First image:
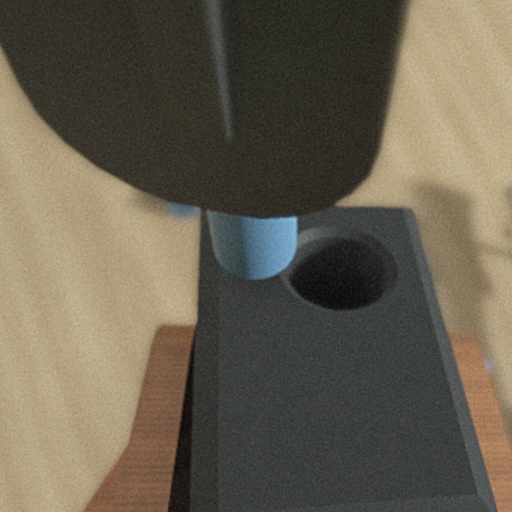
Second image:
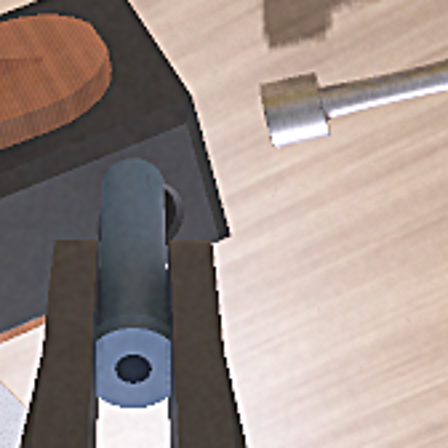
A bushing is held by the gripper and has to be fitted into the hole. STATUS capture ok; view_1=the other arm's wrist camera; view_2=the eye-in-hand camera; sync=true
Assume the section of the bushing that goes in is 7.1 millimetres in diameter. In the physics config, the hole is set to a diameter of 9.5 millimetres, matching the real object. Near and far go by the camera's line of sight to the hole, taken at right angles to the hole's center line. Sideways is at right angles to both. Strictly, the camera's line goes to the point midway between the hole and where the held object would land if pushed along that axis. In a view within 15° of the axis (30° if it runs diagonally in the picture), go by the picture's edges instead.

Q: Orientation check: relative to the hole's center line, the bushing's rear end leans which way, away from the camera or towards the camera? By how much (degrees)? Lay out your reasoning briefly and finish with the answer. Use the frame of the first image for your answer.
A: If it were straight, the bushing would be seen about 46° from end-on
It's seen about 30° from end-on
Its rear end leans 46 - 30 = 16° towards the camera, so its tip points away from the camera
=> 16° towards
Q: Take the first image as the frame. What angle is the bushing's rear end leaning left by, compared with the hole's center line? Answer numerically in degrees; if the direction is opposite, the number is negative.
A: 2
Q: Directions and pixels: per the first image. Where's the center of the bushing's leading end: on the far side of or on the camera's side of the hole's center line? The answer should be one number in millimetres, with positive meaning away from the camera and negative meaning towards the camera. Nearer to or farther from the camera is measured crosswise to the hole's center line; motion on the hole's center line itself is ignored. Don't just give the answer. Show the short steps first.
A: The first image: tip at [255, 242], hole at [338, 266]
The second image: tip at [133, 184], hole at [141, 220]
Let g be the gap along the axis, d the offset away from the first image's camera, and s the offset to the right in the first image
s ≈ -7.6 mm
In the first image it looks 0.9 mm out along the axis: 0.71 g + 0.7 d + 0.06 s = 0.9
In the second image it looks 1.1 mm across the axis (right is positive): 0.96 d - 0.27 s = 1.1
Solving: g = 2.9 mm, d = -1.0 mm
=> -1.0
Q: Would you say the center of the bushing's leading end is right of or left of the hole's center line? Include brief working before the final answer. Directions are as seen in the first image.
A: Tip at [255, 242], hole at [338, 266]
Gap along the axis ≈ 2.9 mm
Pushed straight in, it lands at [254, 266]
Its miss has a component of 84.4 px left
Scale that way ≈ 11.08 px/mm
Offset = 84.4 / 11.08 = 7.6 mm
=> Left
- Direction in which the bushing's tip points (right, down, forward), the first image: [-0.12, 0.50, 0.86]
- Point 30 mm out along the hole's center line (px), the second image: [229, 394]
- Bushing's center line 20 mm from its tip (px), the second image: [133, 297]
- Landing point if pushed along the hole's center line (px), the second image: [126, 170]
